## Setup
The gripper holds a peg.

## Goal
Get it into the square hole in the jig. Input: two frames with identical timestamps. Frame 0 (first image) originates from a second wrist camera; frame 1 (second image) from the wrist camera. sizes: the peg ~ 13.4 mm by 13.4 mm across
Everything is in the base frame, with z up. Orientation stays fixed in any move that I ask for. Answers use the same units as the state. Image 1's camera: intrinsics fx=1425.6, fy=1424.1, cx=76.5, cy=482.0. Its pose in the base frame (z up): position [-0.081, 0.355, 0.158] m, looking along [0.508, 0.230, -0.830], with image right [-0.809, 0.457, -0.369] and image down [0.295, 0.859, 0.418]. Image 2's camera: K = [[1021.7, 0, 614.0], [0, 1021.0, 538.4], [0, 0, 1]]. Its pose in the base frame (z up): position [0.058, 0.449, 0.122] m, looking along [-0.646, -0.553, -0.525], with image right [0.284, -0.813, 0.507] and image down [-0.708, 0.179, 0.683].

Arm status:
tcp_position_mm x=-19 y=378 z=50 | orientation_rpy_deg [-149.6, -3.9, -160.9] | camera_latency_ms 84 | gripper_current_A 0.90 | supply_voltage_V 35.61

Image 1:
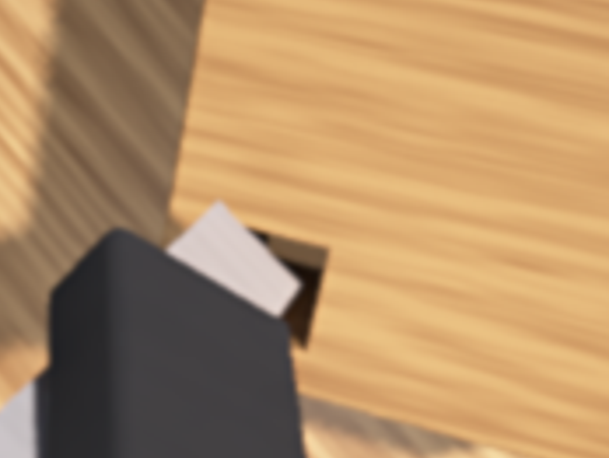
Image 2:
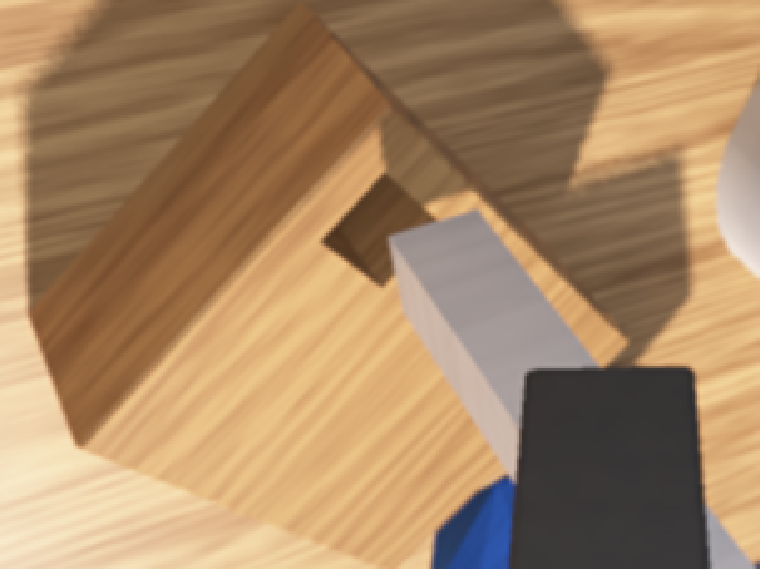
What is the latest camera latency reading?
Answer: 84 ms
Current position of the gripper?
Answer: x=-19 y=378 z=50
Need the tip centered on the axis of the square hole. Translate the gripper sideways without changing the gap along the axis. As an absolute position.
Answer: x=-20 y=382 z=50
